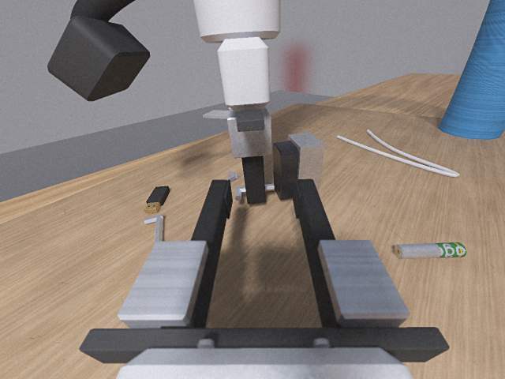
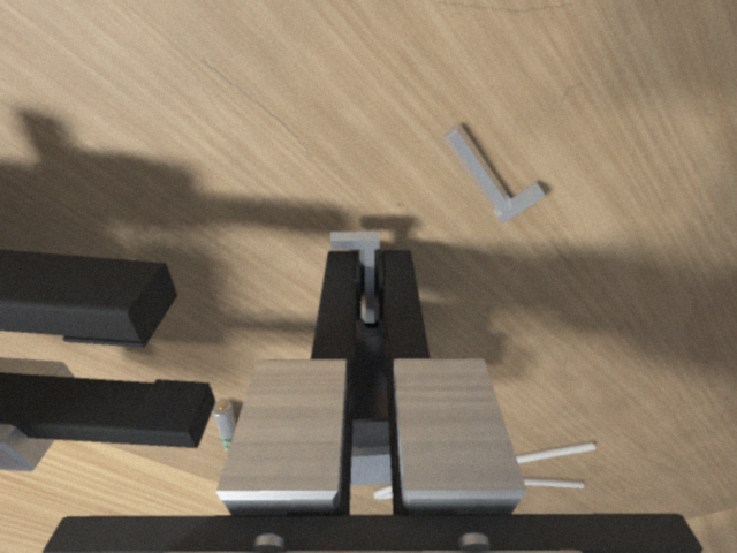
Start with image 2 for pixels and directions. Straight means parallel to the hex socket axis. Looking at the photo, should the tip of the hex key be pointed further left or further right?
It should be pointed further right.
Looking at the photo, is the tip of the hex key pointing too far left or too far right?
It's pointing too far left.
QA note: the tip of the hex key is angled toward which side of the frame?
Left
